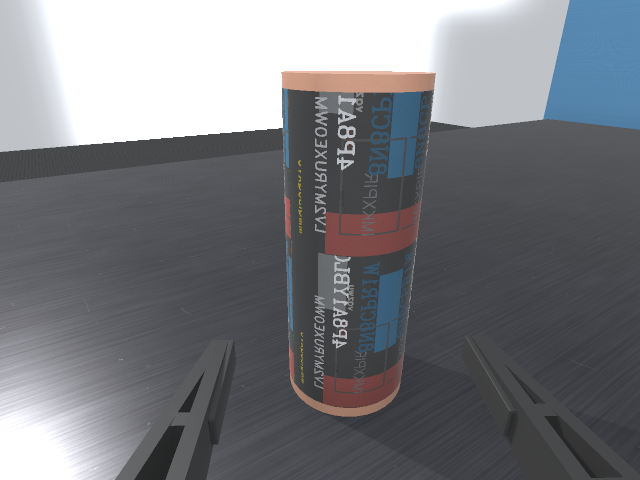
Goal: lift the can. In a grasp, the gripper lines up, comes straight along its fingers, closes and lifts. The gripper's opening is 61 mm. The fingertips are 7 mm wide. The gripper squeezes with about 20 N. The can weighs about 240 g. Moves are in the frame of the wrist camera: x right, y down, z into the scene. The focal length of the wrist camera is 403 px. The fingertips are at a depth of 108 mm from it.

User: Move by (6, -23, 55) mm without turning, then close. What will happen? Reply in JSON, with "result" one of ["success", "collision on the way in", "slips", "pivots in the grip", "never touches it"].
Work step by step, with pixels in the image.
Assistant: Open fingertips: (278, 255) and (429, 254)
Their height above the table: 66 mm
Way in: clear.
The fingers overlap it by 21 mm from their tips.
Width at the pads: 50 mm
Once gripped, the pads press on it about 10° from head-on.
Weight: about 240 g
Center of mass: (350, 246)
The pads can hold that.
Answer: {"result": "success"}
